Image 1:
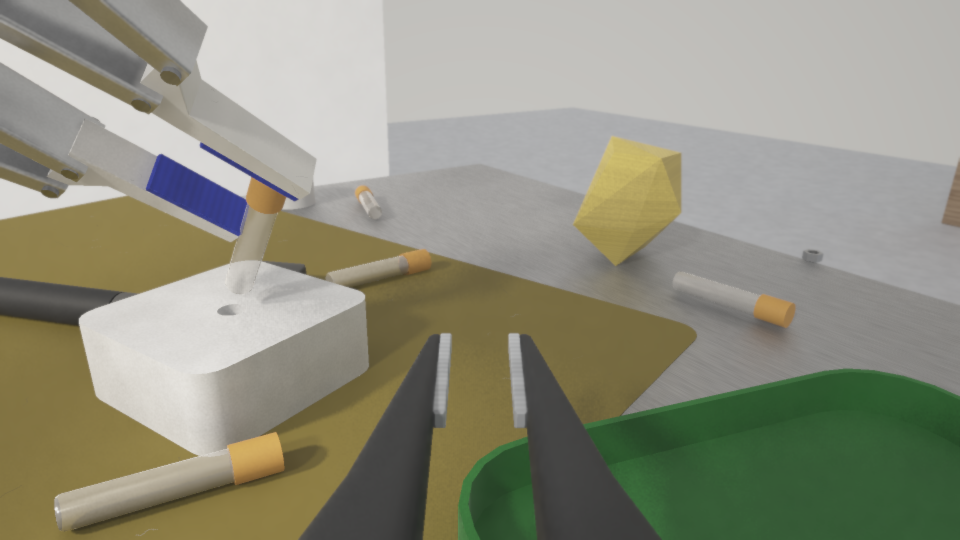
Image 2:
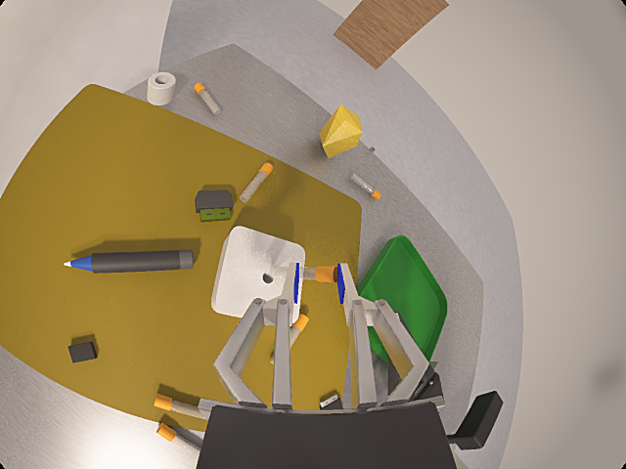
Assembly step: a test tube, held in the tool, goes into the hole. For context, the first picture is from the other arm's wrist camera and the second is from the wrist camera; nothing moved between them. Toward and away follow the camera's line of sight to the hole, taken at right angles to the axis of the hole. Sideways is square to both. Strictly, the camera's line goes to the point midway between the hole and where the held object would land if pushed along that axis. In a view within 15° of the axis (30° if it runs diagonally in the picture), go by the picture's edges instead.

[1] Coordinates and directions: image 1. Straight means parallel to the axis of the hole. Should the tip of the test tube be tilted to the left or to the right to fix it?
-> The tip should be tilted to the right.
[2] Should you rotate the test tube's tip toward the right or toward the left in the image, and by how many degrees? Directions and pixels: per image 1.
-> Toward the right, 15°
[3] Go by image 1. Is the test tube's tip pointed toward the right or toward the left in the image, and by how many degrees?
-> Toward the left, 15°
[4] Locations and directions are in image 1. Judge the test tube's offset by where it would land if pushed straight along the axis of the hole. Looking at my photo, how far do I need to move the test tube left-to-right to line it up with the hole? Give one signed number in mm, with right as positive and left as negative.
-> -3.5 mm
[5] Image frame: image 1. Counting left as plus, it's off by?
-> -3.5 mm
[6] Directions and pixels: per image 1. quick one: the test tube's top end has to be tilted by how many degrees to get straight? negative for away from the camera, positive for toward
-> -31°
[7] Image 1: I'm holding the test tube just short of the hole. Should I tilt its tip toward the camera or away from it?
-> Toward the camera.
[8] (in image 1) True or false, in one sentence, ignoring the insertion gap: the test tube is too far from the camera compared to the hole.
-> True, it is too far from the camera.
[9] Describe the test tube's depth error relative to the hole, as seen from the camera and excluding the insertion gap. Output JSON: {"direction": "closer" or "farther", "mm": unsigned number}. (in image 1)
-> {"direction": "farther", "mm": 2.7}
